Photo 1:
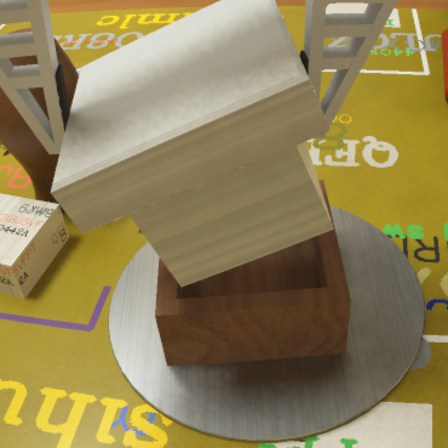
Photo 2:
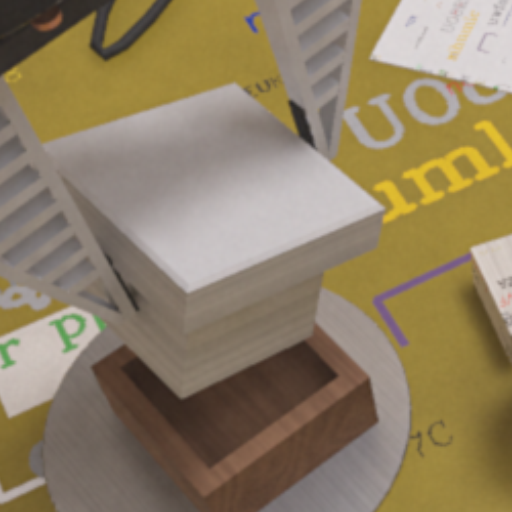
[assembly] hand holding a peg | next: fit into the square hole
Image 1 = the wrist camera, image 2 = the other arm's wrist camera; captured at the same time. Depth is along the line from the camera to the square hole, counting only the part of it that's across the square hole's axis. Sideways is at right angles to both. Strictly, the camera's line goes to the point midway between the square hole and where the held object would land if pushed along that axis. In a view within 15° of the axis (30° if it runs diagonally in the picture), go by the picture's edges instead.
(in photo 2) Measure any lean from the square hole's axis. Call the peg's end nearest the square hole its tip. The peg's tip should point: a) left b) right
b
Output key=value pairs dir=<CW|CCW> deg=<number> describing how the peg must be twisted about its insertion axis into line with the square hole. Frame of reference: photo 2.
dir=CW deg=3
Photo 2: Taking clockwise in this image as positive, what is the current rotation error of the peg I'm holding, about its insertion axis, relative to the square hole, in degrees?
-3°
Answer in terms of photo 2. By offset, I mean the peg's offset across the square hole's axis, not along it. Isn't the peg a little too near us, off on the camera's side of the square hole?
No
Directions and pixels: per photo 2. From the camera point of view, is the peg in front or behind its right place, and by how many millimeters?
Behind, 5 mm
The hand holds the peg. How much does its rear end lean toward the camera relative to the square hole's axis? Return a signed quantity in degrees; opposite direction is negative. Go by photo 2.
-6
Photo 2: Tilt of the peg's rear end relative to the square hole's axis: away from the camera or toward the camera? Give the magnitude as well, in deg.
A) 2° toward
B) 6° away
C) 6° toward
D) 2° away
B
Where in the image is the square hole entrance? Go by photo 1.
[248, 241]
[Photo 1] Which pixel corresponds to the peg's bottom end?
[247, 207]
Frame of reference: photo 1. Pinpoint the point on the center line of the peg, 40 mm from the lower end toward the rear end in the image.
[171, 73]
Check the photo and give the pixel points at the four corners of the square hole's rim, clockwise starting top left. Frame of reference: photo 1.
[180, 202], [308, 192], [327, 287], [176, 298]
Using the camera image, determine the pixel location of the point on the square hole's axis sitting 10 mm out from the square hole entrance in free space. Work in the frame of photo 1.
[245, 212]
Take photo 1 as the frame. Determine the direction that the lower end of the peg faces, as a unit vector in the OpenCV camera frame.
[0.45, 0.71, 0.54]
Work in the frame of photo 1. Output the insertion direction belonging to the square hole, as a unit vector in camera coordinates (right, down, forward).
[0.12, 0.78, 0.61]
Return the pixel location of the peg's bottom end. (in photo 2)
[198, 317]
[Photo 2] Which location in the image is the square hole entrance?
[229, 371]
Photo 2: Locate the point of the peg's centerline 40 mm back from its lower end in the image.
[213, 178]
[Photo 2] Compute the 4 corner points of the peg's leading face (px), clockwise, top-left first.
[81, 299], [214, 245], [312, 335], [181, 399]
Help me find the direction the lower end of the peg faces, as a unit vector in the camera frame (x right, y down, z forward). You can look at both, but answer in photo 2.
[-0.24, 0.70, 0.67]
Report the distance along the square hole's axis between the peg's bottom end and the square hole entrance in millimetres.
17 mm
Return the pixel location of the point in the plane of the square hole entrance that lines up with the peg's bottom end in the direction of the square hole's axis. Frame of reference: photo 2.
[213, 358]
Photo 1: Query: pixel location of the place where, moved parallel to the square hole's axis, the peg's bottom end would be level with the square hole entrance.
[251, 256]
